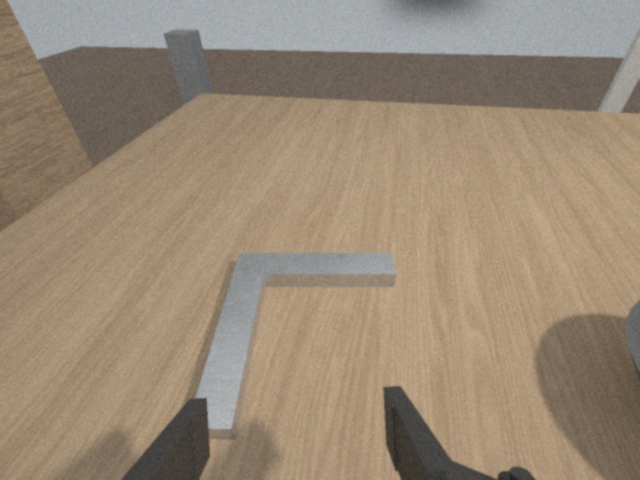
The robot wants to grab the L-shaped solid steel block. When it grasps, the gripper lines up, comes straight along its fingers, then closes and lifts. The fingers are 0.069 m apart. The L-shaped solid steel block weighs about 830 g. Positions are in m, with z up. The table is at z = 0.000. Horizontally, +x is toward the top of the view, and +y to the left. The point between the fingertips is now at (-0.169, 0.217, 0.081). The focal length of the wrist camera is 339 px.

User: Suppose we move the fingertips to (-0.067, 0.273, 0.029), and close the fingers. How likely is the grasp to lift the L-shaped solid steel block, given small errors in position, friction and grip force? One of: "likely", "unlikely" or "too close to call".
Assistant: unlikely
